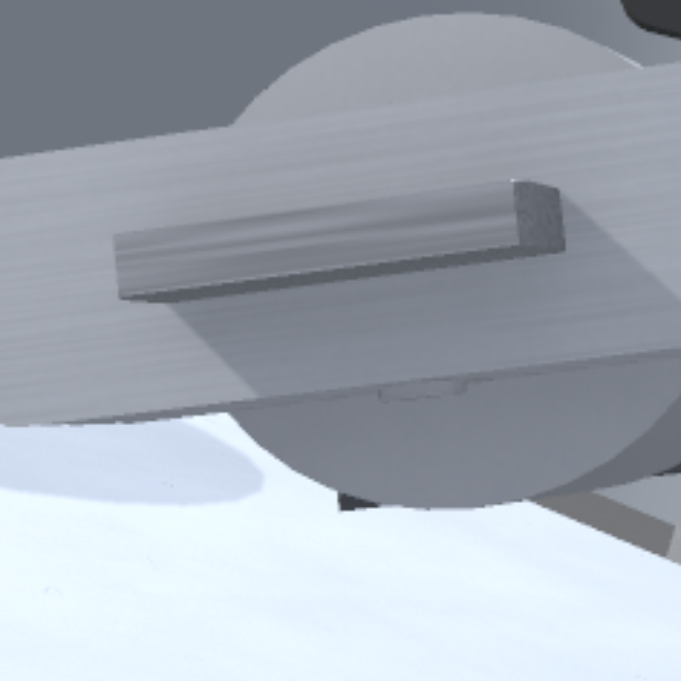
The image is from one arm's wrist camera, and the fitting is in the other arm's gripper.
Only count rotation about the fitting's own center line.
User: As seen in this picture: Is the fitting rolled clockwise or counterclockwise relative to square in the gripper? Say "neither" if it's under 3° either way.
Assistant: Counterclockwise
